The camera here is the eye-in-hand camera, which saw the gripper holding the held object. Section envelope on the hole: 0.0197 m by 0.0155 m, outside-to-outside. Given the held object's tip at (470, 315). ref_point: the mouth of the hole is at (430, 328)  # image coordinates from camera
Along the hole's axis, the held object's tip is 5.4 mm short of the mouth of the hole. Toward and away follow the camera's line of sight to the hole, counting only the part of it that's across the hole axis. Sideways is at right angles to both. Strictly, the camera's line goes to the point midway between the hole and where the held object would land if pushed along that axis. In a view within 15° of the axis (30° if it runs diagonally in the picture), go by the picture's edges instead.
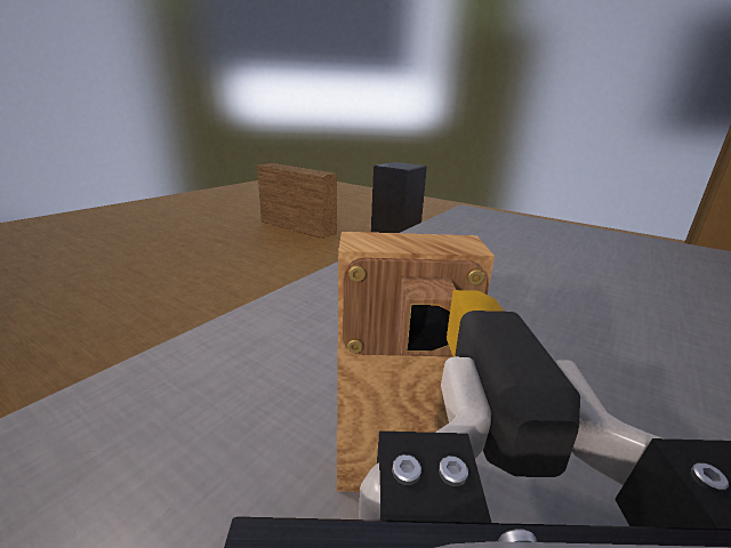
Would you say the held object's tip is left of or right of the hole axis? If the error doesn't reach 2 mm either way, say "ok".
Right

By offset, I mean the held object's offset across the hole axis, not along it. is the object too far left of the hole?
no

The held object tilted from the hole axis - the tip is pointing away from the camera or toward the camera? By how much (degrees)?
1° away

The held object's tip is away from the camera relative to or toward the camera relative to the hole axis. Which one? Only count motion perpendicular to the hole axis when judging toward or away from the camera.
Toward

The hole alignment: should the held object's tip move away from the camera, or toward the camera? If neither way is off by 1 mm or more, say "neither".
Away
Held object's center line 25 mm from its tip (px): (493, 357)
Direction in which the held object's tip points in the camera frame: [-0.01, -0.39, 0.92]
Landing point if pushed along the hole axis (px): (466, 307)
